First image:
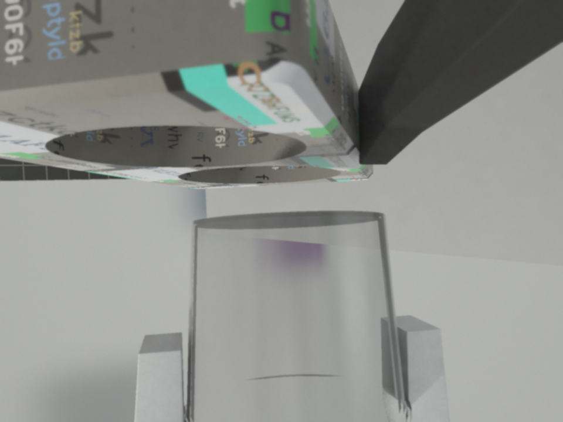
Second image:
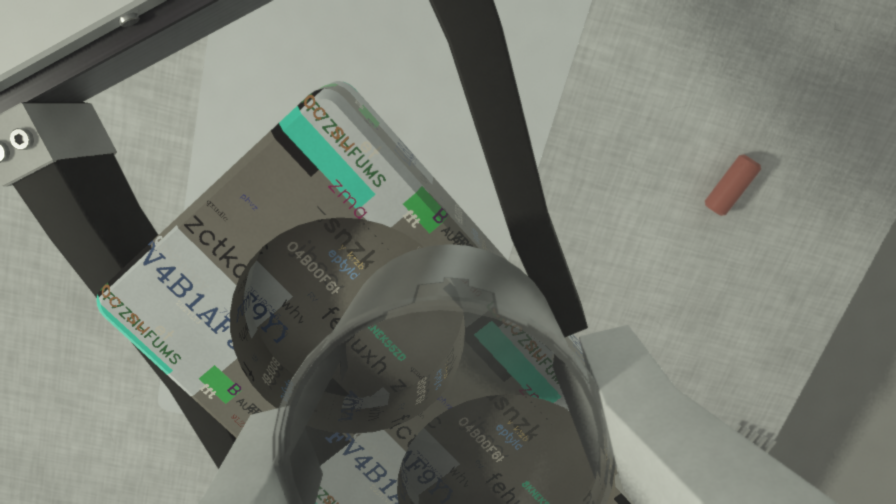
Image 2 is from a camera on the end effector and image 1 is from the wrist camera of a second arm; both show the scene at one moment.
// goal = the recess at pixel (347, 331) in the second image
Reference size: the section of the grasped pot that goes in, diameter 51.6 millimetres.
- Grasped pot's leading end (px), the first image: (287, 219)
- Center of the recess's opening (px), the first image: (183, 151)
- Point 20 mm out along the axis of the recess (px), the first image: (185, 231)
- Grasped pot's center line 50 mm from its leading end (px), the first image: (295, 410)
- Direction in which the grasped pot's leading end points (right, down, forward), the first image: [-0.04, -1.00, 0.08]
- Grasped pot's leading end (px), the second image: (449, 349)
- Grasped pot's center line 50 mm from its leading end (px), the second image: (442, 462)
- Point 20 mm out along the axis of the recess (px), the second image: (335, 365)
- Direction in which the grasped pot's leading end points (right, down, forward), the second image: [0.03, -0.26, 0.97]
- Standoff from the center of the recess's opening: 18 mm
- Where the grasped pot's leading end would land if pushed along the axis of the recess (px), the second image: (450, 319)
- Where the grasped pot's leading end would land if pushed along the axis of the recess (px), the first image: (285, 154)

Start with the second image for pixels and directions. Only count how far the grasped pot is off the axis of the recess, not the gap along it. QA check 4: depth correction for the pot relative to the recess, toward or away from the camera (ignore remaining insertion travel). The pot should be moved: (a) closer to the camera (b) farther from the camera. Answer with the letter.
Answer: b

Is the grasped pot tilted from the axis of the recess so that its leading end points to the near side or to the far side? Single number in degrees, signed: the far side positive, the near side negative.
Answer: 3

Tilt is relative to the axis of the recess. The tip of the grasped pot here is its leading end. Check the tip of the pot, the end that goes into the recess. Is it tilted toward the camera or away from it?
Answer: Away from it

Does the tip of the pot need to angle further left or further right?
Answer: Further left

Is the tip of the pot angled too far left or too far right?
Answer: Too far right

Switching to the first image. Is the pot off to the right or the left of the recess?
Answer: It's off to the right.
